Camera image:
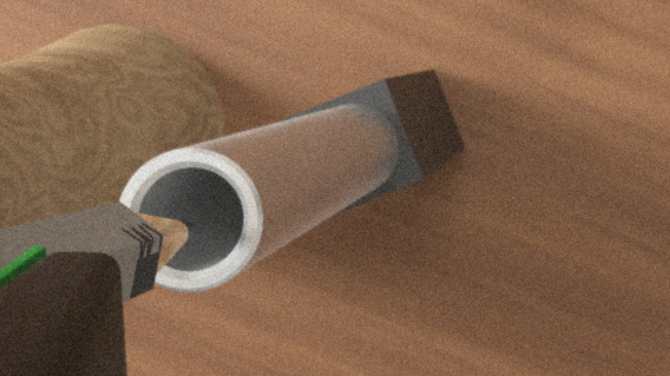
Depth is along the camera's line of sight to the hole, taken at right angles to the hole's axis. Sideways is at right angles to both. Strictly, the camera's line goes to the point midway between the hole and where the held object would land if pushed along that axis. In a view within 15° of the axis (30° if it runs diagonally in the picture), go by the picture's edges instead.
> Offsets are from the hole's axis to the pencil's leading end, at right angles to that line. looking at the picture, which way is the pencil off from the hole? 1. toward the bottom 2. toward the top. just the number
1

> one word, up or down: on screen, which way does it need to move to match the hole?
up

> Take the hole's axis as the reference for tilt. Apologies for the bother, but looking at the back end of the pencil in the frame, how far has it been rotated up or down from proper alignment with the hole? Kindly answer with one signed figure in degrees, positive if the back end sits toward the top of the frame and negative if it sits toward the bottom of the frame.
+2°

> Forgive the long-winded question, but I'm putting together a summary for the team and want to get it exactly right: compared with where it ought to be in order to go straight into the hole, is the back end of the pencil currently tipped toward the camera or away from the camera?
Toward

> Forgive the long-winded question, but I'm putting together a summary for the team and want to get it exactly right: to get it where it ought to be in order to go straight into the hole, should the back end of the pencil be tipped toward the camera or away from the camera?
Away
